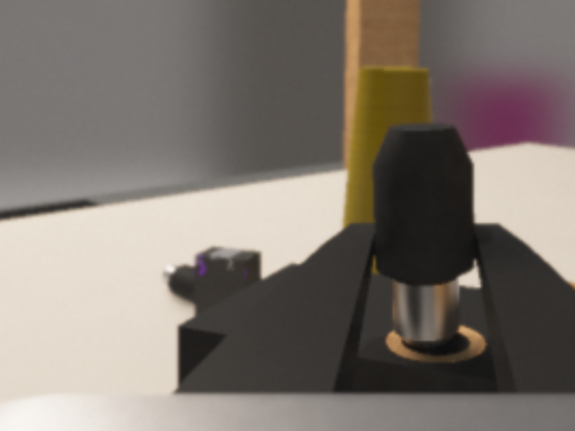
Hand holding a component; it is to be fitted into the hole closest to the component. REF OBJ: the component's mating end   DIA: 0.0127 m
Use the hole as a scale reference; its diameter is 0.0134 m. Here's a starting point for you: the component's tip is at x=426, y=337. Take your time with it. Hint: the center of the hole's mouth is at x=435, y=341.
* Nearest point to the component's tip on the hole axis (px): x=436, y=335
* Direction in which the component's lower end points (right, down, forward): [0.02, 1.00, 0.08]
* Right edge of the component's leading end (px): x=450, y=337
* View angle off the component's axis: 68°
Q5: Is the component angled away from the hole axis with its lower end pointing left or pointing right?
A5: Right
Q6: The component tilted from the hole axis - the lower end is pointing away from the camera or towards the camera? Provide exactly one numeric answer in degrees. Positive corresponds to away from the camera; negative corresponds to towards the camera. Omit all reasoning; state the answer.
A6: 0
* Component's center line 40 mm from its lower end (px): x=422, y=128
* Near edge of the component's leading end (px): x=426, y=346
